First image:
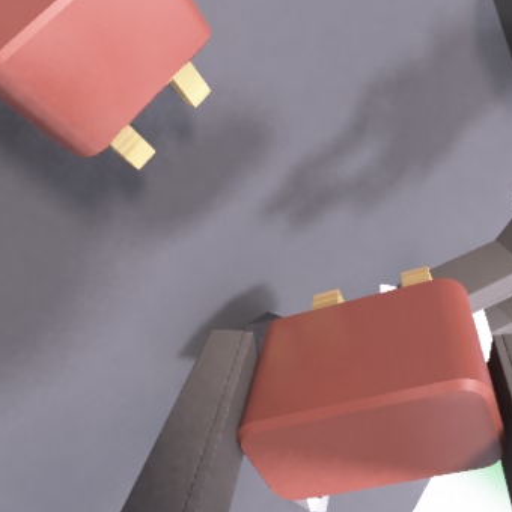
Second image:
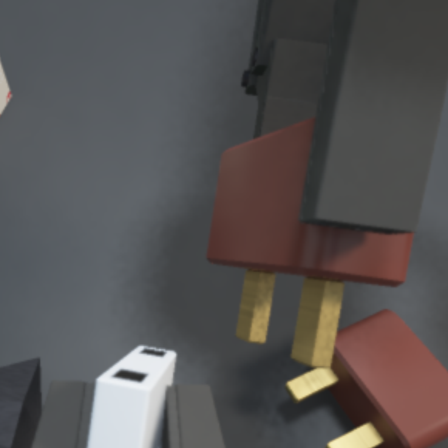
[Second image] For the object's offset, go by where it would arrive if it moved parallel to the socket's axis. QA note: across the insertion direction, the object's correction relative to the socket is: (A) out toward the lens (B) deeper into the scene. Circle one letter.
A
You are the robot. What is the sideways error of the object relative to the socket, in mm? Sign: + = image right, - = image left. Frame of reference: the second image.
+24 mm
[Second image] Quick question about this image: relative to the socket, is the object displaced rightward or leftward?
It's displaced rightward.
